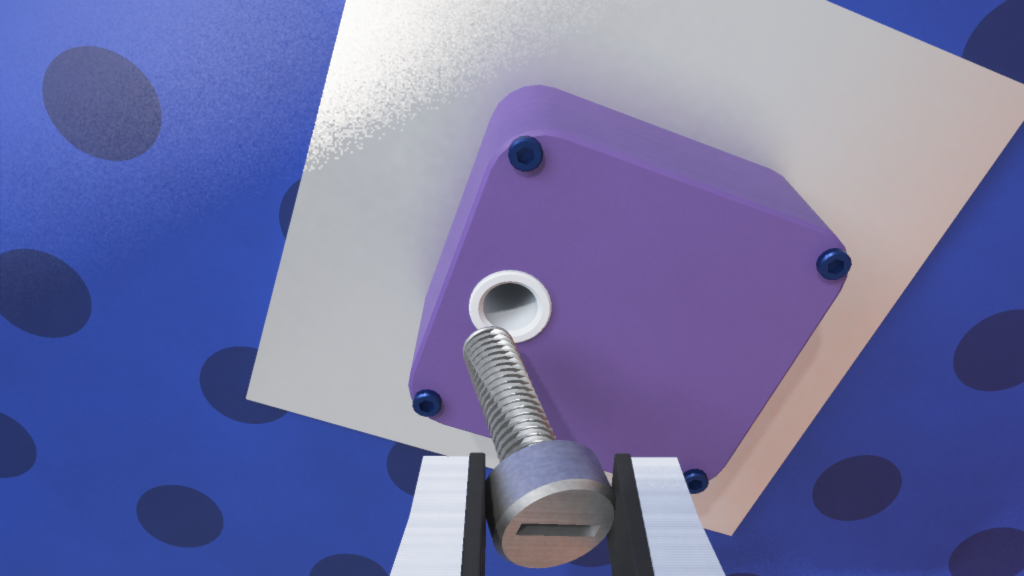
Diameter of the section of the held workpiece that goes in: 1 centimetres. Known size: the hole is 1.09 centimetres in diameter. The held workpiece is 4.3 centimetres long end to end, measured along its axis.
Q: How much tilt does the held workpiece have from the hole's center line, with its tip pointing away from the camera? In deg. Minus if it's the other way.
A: -6
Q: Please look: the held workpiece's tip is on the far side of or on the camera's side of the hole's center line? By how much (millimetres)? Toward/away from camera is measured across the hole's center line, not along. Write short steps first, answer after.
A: Tip at (487, 345), hole at (510, 309)
Gap along the axis ≈ 9.4 mm
Pushed straight in, it lands at (488, 319)
Its miss has a component of 11.0 px away from the camera
Scale that way ≈ 4.35 px/mm
Offset = 11.0 / 4.35 = 2.5 mm
So: far side, 2.5 mm
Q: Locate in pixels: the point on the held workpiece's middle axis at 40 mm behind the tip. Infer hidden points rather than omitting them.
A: (552, 514)
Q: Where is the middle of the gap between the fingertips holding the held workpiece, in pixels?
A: (548, 494)
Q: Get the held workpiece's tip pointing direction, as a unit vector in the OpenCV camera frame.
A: [-0.27, -0.56, 0.78]
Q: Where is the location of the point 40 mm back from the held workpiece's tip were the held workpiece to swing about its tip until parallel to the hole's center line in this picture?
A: (479, 499)
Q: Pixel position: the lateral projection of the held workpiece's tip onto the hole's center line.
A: (510, 334)
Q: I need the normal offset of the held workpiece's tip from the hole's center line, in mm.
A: 4.9 mm
